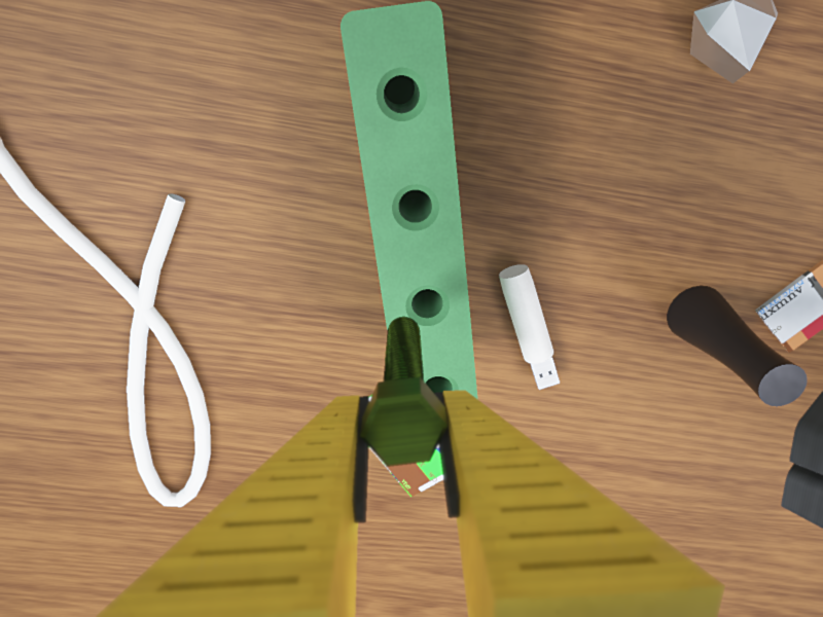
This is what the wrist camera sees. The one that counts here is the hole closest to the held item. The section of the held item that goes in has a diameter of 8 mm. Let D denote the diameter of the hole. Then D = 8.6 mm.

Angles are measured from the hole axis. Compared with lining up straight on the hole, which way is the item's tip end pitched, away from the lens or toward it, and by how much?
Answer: Away from the lens, 6°
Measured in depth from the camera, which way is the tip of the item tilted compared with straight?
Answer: Away from the camera
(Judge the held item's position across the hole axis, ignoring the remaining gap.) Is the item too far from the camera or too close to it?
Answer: Too close to the camera, by 2.7 mm.
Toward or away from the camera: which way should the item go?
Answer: Away from the camera
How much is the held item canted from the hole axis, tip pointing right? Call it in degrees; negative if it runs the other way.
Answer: 1
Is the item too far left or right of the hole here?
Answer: left
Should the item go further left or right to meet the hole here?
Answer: right
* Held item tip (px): [403, 331]
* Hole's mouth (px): [427, 306]
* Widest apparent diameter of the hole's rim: 32 px
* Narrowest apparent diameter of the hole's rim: 29 px
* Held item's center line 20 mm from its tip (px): [403, 363]
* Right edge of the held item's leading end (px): [419, 329]
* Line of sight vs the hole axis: 23°
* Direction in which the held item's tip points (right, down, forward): [-0.01, -0.30, 0.95]
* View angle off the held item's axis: 20°
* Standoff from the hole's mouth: 19.8 mm
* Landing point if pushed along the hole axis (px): [401, 299]
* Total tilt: 6°
